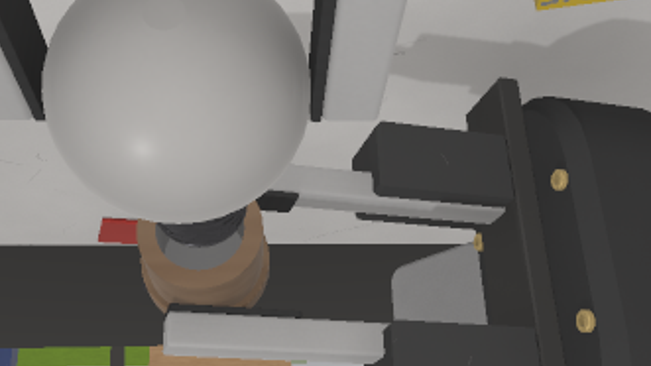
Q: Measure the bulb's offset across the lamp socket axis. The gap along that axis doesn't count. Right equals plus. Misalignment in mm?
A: 1.0 mm
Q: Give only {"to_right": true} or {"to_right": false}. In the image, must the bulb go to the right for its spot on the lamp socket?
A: {"to_right": false}
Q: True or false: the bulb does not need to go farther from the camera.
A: False
